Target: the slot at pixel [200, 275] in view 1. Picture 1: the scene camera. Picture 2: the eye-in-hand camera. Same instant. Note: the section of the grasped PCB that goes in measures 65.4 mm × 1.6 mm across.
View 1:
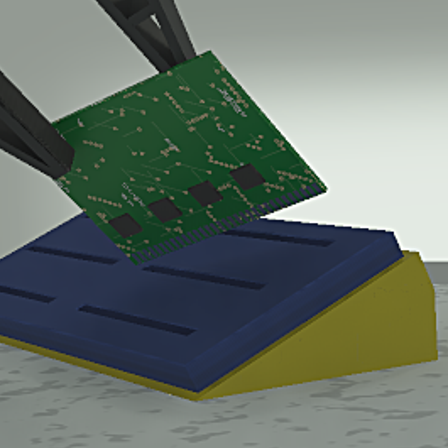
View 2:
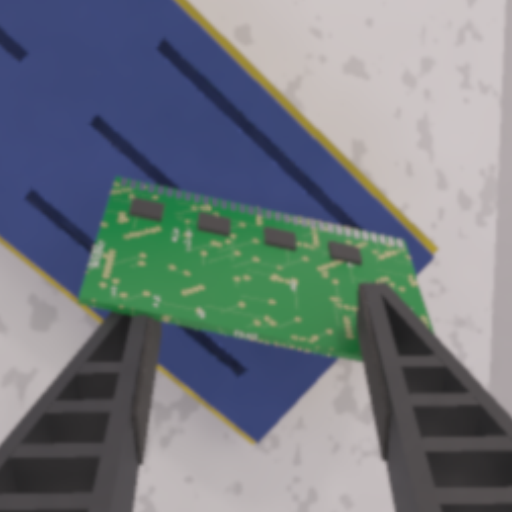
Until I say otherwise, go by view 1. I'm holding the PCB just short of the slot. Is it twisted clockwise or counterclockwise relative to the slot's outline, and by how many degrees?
Counterclockwise, 31 degrees.

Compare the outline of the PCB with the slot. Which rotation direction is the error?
Counterclockwise

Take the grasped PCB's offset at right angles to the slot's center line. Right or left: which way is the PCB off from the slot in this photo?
It's off to the right.

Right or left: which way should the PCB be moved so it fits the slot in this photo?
left

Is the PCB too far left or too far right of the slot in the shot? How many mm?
Right, 12 mm

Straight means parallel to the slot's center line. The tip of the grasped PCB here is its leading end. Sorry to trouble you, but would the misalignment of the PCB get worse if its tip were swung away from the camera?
Yes

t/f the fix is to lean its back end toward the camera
false

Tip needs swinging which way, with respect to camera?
Toward the camera.

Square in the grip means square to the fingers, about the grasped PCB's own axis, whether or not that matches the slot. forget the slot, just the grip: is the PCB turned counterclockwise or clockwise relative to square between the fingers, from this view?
clockwise

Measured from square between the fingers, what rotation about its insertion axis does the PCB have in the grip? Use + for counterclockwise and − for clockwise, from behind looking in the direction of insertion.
-16°

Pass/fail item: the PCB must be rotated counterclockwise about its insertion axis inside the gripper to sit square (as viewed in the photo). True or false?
True

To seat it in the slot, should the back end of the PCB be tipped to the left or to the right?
right

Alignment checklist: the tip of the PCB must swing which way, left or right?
left
